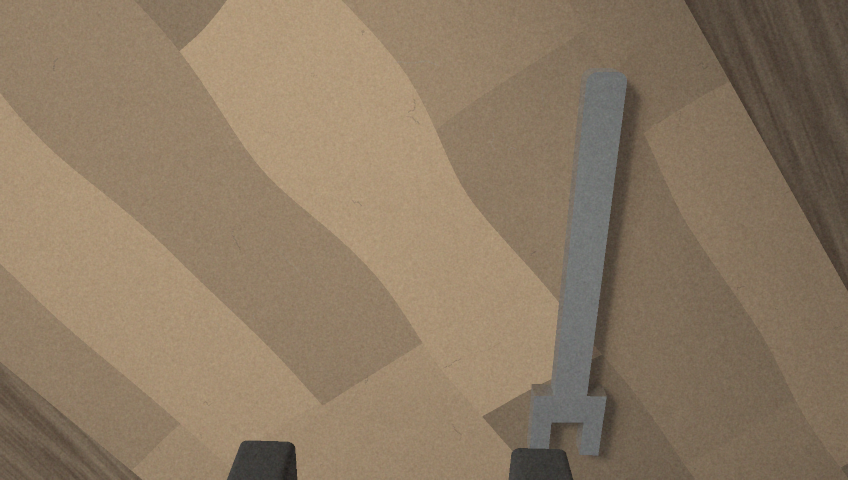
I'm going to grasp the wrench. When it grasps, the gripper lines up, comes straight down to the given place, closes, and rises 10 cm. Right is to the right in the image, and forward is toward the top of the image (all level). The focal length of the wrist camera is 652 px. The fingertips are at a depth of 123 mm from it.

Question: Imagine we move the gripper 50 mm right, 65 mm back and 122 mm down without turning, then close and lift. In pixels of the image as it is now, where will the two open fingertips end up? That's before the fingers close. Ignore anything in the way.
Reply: (491, 372) and (591, 375)

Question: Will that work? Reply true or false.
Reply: false

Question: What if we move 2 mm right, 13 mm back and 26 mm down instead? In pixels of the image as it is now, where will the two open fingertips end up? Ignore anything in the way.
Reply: (332, 430) and (502, 435)

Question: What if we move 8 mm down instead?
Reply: (304, 437) and (504, 443)

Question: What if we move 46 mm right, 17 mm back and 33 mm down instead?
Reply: (516, 426) and (679, 431)

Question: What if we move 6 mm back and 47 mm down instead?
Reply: (332, 356) and (487, 360)
